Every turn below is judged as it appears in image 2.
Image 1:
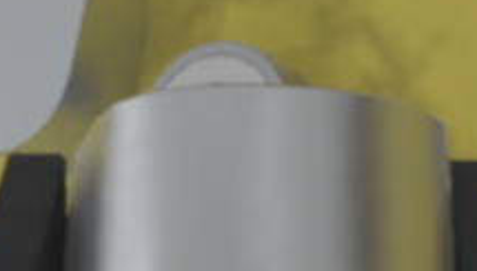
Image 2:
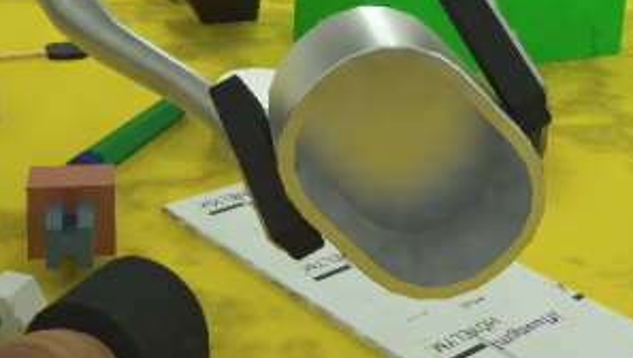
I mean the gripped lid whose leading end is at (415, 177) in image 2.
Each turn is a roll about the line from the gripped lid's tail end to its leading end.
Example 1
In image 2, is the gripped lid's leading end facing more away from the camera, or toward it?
toward
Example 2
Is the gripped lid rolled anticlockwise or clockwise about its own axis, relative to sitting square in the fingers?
anticlockwise
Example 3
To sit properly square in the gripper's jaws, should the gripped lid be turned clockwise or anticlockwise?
clockwise
